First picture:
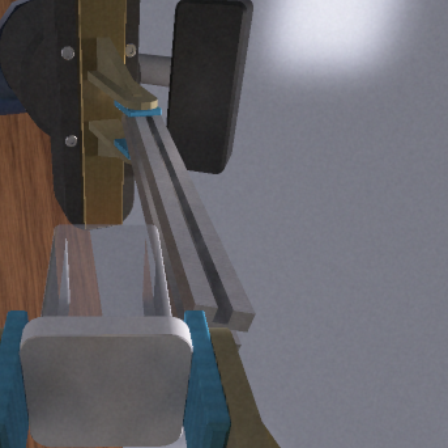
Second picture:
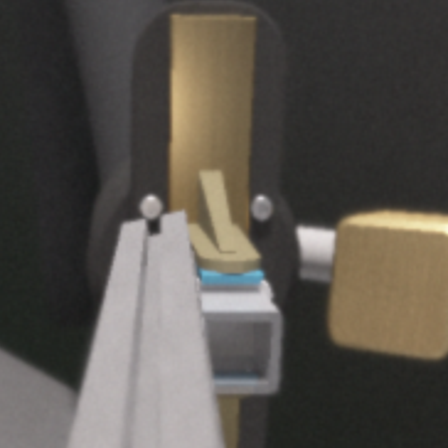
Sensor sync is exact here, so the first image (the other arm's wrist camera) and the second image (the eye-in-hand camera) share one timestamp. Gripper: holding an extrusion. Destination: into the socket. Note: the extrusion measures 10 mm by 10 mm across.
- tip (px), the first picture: [215, 334]
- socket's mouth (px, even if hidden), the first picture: [106, 268]
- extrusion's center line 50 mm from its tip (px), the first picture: [170, 204]
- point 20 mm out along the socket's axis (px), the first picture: [106, 203]
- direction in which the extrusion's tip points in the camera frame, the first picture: [0.06, 0.55, -0.83]
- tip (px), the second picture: [160, 248]
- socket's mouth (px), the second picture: [238, 353]
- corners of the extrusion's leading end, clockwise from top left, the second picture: [122, 223], [184, 210], [196, 272], [136, 285]
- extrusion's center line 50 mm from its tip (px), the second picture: [158, 327]
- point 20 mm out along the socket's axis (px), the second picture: [255, 384]
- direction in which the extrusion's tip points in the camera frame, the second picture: [0.00, -0.38, 0.92]
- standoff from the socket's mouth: 1.2 mm
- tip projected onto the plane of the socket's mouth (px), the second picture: [159, 247]
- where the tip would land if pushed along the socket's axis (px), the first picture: [216, 339]

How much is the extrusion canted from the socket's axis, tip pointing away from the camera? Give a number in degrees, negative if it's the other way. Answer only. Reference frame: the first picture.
-2

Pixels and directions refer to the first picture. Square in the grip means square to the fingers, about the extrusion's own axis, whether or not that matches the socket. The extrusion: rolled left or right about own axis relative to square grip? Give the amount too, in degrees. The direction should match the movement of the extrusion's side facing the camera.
right, 13°

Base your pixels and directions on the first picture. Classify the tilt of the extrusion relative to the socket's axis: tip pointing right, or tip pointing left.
right

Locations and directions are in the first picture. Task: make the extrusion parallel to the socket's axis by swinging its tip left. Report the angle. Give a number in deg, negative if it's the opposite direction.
+3

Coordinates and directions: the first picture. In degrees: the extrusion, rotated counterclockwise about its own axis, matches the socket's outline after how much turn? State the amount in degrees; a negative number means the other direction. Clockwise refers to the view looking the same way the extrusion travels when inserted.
-13

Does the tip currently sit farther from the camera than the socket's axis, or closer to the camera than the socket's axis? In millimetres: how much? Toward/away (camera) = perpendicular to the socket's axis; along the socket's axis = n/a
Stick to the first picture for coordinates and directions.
farther, 16.5 mm
